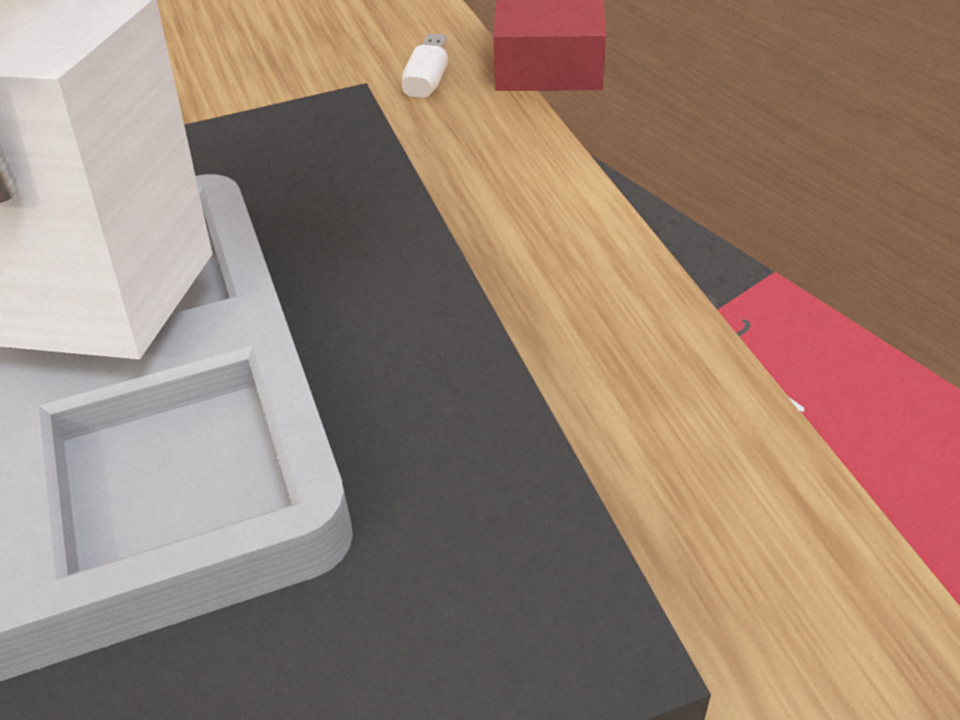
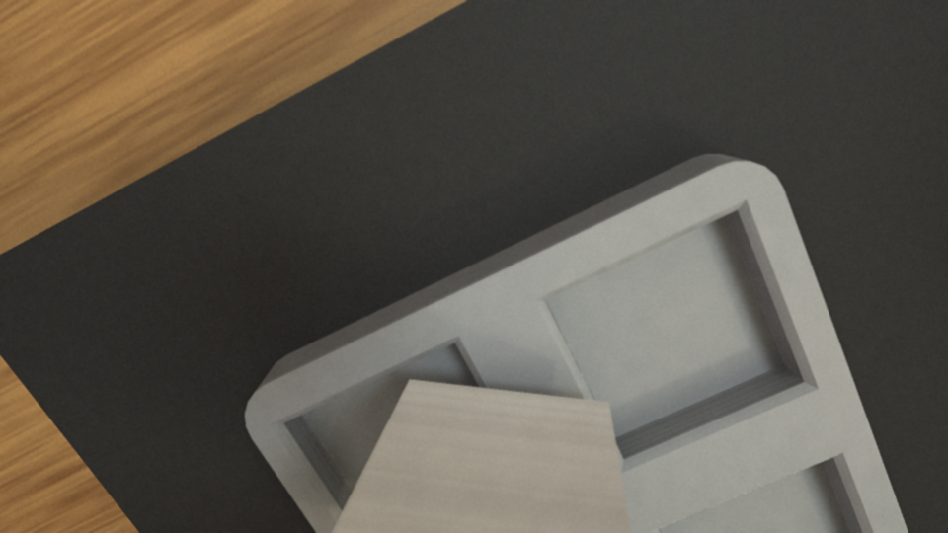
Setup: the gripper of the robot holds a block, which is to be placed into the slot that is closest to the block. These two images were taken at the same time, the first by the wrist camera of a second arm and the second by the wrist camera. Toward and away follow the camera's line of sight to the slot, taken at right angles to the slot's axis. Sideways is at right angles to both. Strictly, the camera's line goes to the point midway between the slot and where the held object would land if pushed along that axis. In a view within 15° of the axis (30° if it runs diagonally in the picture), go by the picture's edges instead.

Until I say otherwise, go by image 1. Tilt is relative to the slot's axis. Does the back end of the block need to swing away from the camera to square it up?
No
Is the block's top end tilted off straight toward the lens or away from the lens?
Away from the lens, 7 degrees.
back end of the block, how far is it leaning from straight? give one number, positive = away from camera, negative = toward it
+7°
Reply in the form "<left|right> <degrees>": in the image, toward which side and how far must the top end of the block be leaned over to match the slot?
left 4
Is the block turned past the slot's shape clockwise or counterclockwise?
clockwise
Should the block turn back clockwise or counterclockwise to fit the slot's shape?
counterclockwise
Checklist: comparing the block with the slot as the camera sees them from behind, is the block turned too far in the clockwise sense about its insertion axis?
Yes
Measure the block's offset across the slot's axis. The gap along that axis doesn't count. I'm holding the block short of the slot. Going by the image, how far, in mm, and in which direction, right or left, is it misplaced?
11 mm, left
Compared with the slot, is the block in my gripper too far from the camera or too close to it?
It's too close to the camera.
